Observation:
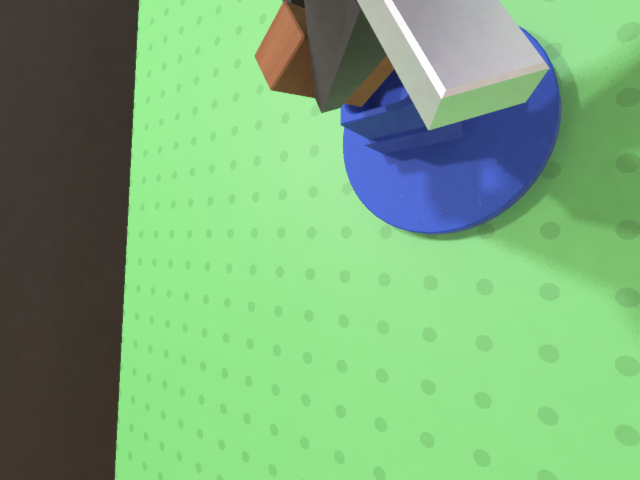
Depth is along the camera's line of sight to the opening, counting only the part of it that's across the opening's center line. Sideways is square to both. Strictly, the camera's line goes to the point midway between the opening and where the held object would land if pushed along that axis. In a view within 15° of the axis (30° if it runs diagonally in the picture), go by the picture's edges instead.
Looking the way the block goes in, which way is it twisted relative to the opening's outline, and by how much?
Counterclockwise, 27°
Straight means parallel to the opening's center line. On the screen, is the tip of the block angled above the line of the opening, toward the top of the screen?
Yes
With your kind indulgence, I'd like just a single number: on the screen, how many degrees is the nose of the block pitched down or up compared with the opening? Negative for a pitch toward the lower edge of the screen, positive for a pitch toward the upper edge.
+14°
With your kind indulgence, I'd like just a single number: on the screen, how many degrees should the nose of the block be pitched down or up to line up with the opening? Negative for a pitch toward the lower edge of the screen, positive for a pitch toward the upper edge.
-14°
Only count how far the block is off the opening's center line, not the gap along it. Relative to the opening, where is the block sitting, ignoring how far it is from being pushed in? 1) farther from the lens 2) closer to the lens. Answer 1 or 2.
2
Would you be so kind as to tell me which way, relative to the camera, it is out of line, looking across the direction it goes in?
Toward the camera
